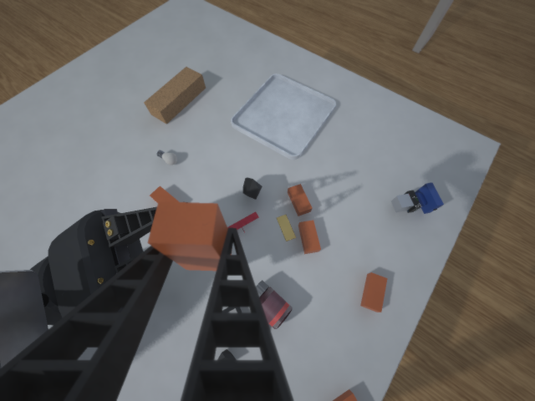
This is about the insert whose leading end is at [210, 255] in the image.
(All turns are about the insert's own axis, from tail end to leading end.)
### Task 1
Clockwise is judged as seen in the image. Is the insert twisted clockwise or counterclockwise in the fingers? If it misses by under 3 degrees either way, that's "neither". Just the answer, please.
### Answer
neither
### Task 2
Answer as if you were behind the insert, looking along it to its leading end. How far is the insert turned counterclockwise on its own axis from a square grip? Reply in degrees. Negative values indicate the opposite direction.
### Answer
-2
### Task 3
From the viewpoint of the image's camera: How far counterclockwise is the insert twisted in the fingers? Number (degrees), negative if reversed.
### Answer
-2
